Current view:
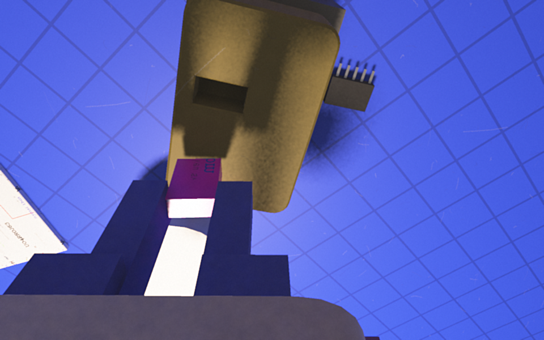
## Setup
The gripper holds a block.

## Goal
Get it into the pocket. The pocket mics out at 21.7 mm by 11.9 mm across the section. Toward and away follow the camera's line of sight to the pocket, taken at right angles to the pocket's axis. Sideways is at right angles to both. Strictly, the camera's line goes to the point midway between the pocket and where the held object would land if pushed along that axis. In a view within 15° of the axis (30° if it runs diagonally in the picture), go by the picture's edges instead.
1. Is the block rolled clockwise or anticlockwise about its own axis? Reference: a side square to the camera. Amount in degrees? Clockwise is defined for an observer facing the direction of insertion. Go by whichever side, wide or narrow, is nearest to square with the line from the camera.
14° anticlockwise
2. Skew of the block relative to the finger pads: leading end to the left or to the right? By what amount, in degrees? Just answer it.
3° left
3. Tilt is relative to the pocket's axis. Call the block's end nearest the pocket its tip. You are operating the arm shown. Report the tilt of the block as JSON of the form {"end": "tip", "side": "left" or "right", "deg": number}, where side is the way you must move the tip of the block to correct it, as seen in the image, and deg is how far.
{"end": "tip", "side": "right", "deg": 3}
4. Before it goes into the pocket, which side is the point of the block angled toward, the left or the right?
It's angled toward the left.
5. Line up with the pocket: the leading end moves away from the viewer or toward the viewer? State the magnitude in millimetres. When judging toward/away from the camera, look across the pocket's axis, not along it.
32 mm toward
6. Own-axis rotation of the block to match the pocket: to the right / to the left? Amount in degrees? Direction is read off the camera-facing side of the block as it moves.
12° right
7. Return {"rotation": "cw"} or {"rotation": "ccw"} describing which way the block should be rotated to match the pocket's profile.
{"rotation": "cw"}
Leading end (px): [200, 166]
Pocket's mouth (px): [219, 95]
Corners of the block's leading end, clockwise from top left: [177, 158], [221, 157], [222, 175], [179, 175]
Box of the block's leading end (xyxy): [177, 157, 222, 175]
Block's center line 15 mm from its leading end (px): [196, 186]
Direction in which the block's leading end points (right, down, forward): [-0.06, -0.54, 0.84]
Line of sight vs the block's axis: 33°
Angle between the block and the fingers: 3°
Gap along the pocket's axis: 7 mm
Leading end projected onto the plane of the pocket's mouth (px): [202, 159]
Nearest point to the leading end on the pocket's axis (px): [217, 101]
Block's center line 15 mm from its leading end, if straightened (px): [194, 185]
